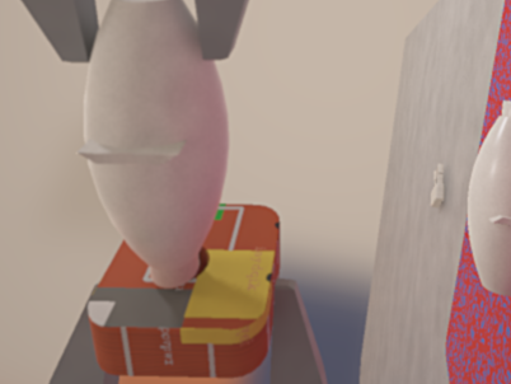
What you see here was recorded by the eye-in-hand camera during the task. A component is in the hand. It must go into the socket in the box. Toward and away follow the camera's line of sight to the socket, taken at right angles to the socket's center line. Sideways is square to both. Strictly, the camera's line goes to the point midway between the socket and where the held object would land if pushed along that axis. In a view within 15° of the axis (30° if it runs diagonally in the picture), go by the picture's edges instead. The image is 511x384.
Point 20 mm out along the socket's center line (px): (178, 201)
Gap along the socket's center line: 1.3 mm
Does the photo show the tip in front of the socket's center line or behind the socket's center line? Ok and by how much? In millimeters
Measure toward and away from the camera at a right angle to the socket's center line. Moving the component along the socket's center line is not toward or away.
In front, 3.2 mm
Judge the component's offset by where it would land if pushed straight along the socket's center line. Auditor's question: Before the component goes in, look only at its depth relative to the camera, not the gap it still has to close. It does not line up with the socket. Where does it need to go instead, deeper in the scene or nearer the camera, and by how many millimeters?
Deeper in the scene, 3.2 mm
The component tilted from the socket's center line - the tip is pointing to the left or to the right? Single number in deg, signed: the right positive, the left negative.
0
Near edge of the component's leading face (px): (176, 286)
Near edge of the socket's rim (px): (186, 281)
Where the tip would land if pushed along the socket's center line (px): (175, 273)
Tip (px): (175, 270)
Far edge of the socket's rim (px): (181, 244)
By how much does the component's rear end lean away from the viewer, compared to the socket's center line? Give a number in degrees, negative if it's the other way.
1
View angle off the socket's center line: 46°
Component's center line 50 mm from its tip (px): (157, 97)
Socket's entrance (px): (183, 262)
